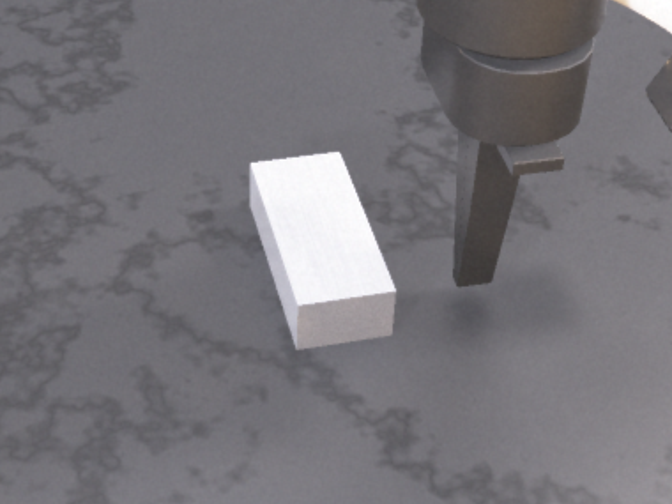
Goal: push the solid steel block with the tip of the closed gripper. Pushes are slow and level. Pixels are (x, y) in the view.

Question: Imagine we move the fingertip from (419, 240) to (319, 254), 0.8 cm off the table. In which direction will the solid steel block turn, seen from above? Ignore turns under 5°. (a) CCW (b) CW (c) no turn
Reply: c
